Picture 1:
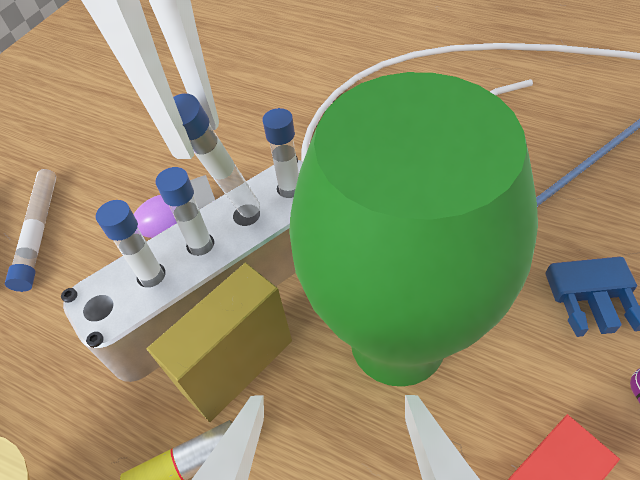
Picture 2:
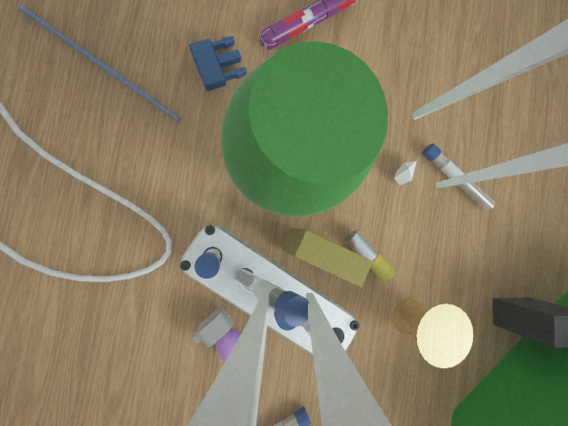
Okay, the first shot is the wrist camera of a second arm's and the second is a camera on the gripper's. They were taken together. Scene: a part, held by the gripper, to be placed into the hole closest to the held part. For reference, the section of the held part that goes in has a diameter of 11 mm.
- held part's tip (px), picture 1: (249, 207)
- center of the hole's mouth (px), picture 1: (246, 215)
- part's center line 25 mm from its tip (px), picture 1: (233, 184)
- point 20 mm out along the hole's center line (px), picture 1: (238, 188)
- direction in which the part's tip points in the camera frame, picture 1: [0.17, 0.36, 0.92]
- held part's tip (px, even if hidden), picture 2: (241, 276)
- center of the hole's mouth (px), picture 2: (244, 277)
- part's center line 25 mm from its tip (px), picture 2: (253, 284)
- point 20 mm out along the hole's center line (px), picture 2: (246, 283)
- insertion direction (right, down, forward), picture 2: [-0.16, 0.04, 0.99]
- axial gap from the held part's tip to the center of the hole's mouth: 2.9 mm
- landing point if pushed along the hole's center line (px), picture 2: (240, 275)
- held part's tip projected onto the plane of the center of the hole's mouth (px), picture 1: (250, 211)
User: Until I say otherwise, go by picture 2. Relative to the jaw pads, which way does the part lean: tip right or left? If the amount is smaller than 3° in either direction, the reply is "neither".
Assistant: left
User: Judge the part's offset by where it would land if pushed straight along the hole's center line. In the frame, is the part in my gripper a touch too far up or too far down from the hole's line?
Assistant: up
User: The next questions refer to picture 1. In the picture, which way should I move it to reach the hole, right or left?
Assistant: left
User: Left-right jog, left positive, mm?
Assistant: 2.5 mm
